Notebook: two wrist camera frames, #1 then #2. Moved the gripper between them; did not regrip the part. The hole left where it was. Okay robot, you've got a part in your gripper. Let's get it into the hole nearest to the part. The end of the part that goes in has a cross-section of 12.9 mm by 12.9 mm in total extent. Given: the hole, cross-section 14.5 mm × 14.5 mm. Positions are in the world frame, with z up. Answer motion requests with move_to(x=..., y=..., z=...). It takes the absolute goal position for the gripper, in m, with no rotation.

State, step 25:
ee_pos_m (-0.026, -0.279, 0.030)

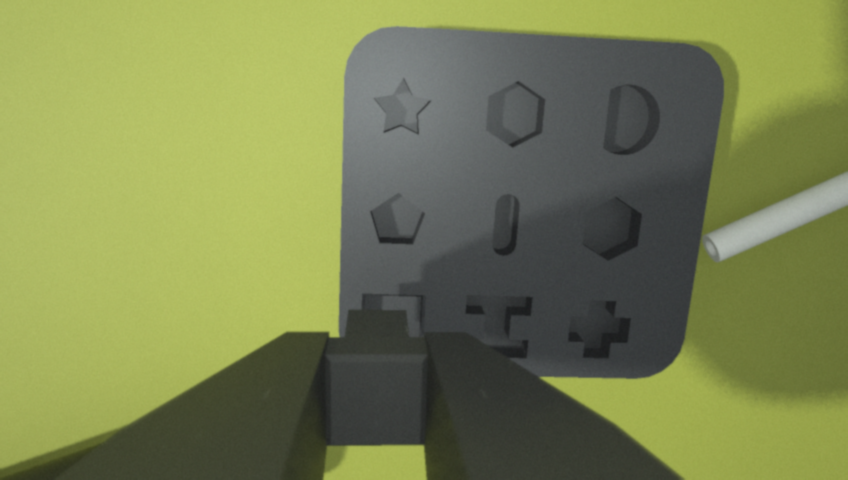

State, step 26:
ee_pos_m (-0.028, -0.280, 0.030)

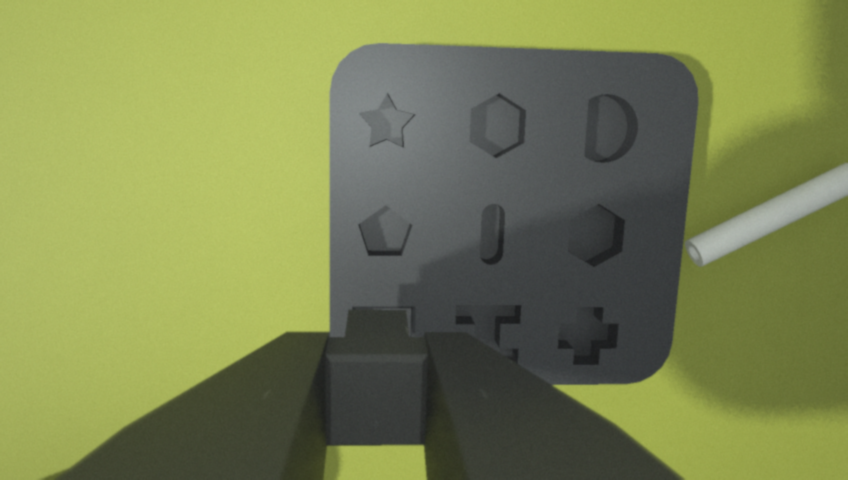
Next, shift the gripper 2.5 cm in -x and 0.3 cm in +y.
move_to(x=-0.053, y=-0.277, z=0.030)

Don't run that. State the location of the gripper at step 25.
(-0.026, -0.279, 0.030)
